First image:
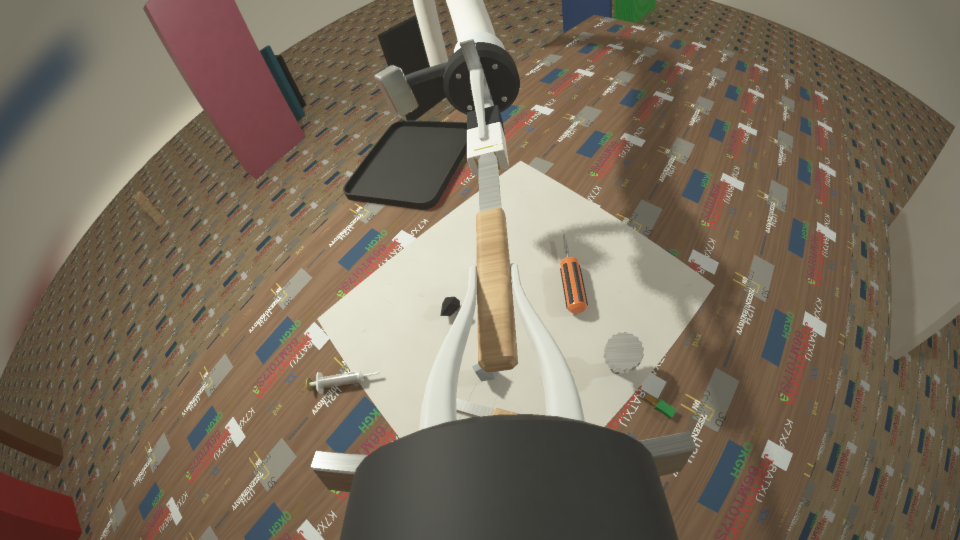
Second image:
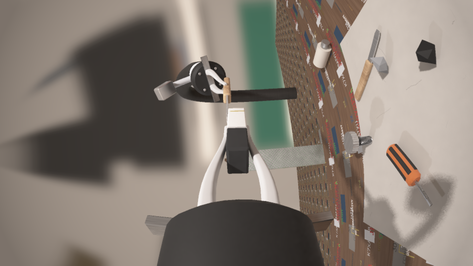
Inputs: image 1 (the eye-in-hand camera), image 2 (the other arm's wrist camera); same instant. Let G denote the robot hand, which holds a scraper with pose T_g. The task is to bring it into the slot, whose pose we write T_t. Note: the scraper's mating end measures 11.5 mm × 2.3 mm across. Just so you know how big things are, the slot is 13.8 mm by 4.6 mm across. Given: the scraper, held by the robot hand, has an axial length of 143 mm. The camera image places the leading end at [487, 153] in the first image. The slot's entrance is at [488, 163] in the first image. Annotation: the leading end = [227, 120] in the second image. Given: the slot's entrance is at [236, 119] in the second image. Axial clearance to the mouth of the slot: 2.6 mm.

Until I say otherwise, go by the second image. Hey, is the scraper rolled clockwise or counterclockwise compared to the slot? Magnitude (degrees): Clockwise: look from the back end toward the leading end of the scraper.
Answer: 0°
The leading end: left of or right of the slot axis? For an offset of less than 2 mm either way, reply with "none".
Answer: Left
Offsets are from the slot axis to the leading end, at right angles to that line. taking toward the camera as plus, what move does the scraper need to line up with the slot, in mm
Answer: +2.3 mm
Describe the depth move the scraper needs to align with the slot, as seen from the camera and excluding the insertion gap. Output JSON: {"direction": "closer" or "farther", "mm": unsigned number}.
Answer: {"direction": "closer", "mm": 2.3}
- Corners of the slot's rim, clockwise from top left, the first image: [477, 162], [497, 158], [499, 163], [478, 168]
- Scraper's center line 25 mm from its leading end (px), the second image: [227, 109]
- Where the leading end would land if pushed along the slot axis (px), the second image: [227, 121]
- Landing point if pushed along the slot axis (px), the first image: [487, 151]
